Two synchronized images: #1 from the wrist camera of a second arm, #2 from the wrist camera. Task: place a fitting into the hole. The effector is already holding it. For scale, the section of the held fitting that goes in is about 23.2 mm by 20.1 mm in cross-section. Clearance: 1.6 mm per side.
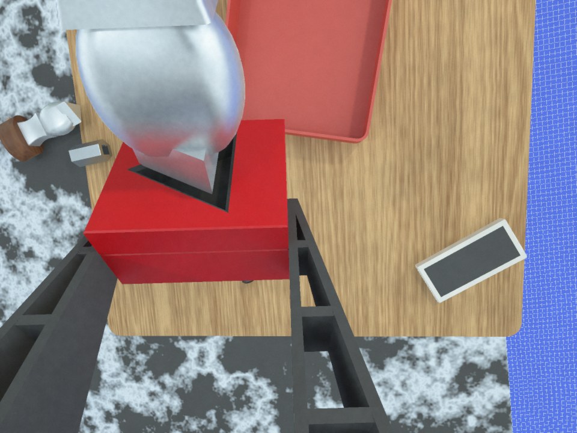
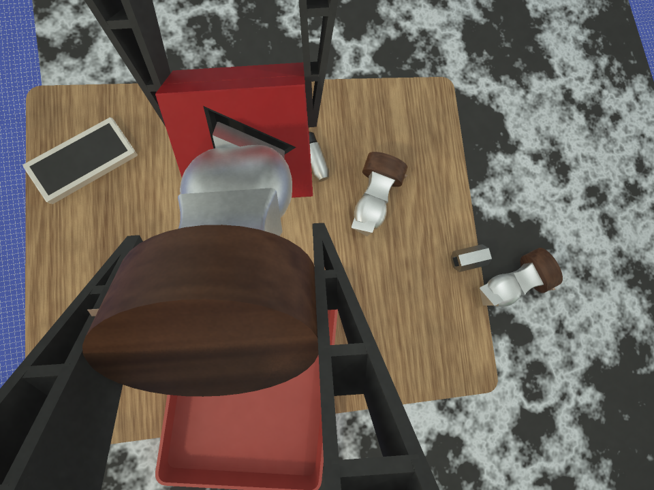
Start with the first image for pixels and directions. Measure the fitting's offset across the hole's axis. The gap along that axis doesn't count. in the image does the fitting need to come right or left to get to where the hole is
right
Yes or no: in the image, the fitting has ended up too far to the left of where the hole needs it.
Yes
